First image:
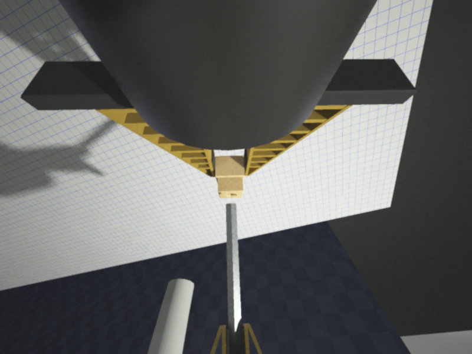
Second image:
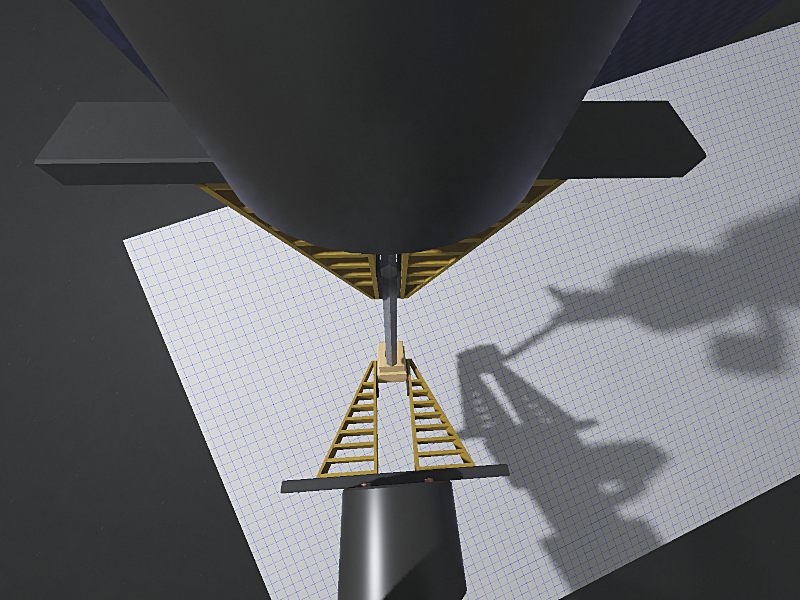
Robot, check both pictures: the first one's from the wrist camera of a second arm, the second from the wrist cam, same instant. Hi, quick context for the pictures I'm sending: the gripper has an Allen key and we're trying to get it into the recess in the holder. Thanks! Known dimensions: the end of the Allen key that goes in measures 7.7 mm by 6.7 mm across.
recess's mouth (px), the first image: [230, 195]
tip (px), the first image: [230, 203]
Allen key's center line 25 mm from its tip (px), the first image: [232, 245]
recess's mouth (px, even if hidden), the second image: [391, 353]
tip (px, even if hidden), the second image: [391, 361]
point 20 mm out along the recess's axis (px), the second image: [390, 339]
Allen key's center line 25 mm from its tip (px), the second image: [391, 339]
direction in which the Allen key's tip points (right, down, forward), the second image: [-0.01, 0.67, 0.74]
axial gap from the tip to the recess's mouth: 8 mm
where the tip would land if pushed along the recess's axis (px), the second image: [391, 367]
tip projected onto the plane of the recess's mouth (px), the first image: [230, 191]
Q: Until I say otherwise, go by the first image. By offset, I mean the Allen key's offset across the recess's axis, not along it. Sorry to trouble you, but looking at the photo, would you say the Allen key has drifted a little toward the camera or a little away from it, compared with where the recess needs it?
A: toward
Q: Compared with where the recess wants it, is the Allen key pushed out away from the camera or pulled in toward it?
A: Pulled in
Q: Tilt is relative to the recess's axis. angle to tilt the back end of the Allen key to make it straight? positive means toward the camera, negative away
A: +5°
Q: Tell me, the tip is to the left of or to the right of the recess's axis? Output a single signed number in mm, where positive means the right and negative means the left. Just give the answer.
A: 0
